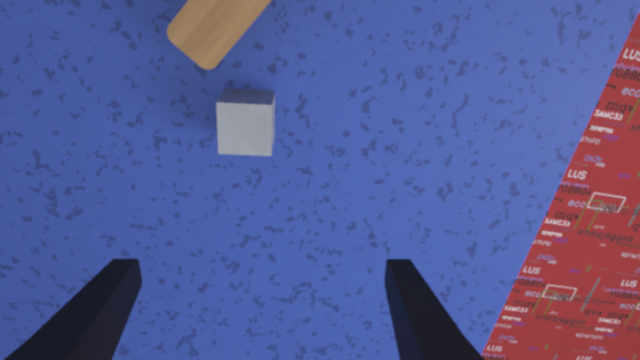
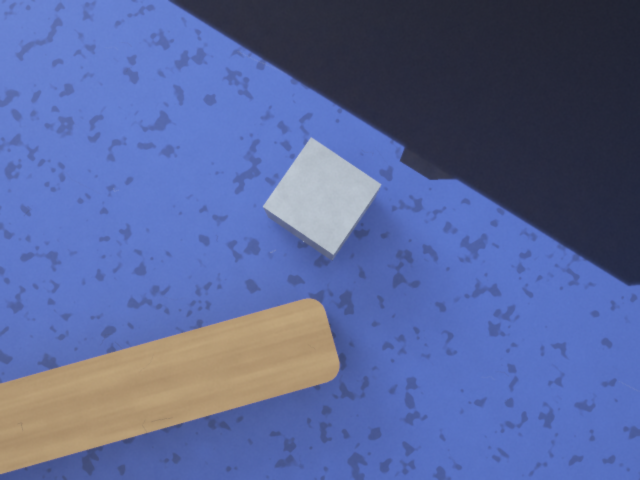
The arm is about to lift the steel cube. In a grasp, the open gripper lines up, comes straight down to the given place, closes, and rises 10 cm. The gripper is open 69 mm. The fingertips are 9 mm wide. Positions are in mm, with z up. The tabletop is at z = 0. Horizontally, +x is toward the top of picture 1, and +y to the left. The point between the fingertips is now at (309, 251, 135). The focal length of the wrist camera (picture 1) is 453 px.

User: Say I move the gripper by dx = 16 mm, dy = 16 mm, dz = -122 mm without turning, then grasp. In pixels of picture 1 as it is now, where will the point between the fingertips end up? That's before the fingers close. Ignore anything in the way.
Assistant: (249, 98)

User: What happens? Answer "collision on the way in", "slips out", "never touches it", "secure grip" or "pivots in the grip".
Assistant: secure grip
